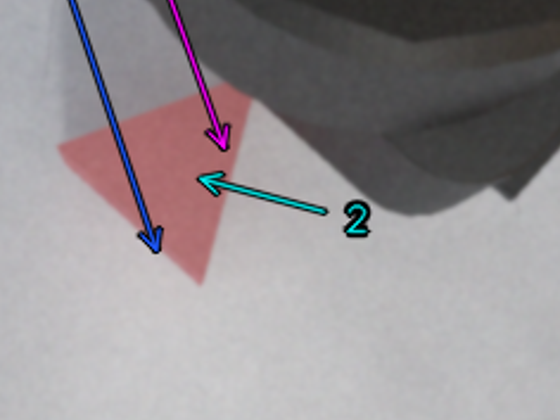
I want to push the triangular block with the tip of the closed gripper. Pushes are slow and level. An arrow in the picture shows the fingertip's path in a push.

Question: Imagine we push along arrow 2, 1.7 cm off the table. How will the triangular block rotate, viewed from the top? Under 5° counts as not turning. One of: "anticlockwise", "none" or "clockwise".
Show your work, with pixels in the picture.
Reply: The push goes from (324, 211) to (201, 179).
In the picture, it goes mostly left.
The center of mass is at (173, 173).
The push's line passes through the center of mass.
Pushing left, through the center of mass, slides it with almost no turn.
Answer: none
